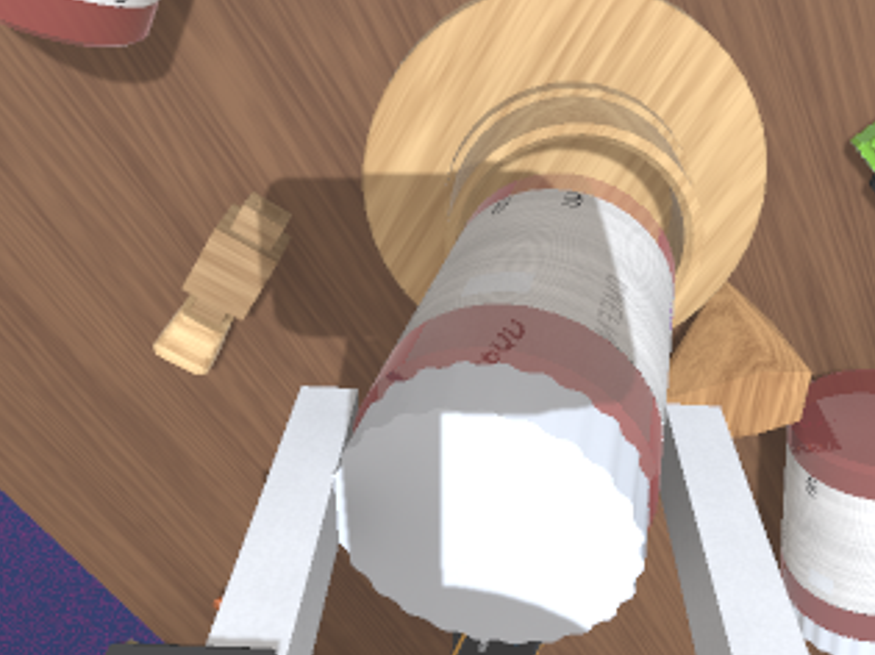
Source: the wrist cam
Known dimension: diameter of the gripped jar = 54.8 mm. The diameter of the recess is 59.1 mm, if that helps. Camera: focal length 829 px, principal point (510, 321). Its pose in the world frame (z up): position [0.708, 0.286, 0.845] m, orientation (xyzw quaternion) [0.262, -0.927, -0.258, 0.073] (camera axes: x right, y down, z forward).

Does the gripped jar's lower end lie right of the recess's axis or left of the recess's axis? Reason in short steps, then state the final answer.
Leading end at (564, 272), recess at (574, 249)
Gap along the axis ≈ 13.6 mm
Pushed straight in, it lands at (562, 249)
Its miss has a component of 12.1 px left
Scale that way ≈ 3.78 px/mm
Offset = 12.1 / 3.78 = 3.2 mm
So: left
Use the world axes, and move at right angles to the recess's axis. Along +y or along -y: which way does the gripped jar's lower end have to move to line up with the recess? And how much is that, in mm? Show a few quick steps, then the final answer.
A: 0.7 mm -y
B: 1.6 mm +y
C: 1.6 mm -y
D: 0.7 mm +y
Move right ≈ 3.2 mm, along [-0.76, -0.65, 0.00]
Move farther from the camera ≈ 0.6 mm, along [-0.65, 0.76, 0.00]
y: 3.2 × -0.65 + 0.6 × 0.76 = -1.6 mm
So: C
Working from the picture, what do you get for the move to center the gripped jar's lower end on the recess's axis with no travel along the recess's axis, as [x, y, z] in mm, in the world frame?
[-2.8, -1.7, 0.0]
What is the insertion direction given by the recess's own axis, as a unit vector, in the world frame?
[0.00, 0.00, -1.00]
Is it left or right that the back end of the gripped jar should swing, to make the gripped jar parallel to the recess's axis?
right
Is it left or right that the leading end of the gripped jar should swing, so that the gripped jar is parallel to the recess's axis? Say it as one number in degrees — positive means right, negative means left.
-12
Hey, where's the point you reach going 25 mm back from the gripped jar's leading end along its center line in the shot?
(548, 324)
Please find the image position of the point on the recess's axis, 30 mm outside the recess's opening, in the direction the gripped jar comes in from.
(582, 305)
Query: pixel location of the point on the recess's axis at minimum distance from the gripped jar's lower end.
(577, 273)
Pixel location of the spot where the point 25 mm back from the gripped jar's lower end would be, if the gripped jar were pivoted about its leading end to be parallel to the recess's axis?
(571, 324)
